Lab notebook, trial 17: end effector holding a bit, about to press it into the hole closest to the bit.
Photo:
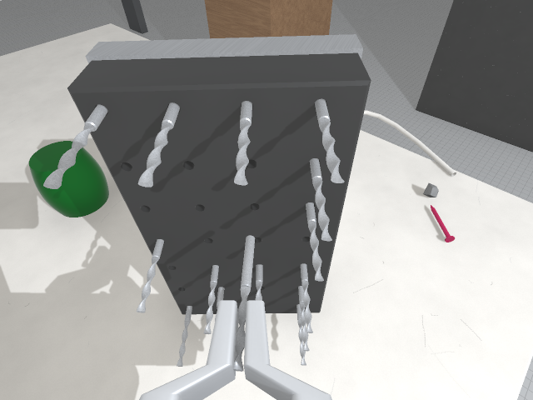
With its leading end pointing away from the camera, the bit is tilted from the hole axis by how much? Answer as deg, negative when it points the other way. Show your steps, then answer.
If it were straight, the bit would be seen about 53° from end-on
It's seen about 53° from end-on
Its back end leans 53 - 53 = 0°
Answer: 0
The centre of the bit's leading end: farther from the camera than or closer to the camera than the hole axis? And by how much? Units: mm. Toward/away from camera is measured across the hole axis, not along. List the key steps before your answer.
Leading end at (250,237), hole at (254,206)
Gap along the axis ≈ 20.9 mm
Pushed straight in, it lands at (252,203)
Its miss has a component of 3.5 px closer to the camera
Scale that way ≈ 1.39 px/mm
Offset = 3.5 / 1.39 = 2.5 mm
Answer: 2.5 mm closer
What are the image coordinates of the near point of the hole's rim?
(254,203)
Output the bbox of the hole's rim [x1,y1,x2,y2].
[249, 203, 259, 210]
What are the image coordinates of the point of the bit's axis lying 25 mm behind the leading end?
(245,288)
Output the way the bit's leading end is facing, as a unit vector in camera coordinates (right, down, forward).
[0.04, -0.73, 0.69]
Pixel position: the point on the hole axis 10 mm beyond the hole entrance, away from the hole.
(254,222)
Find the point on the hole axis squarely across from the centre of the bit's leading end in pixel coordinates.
(253,241)
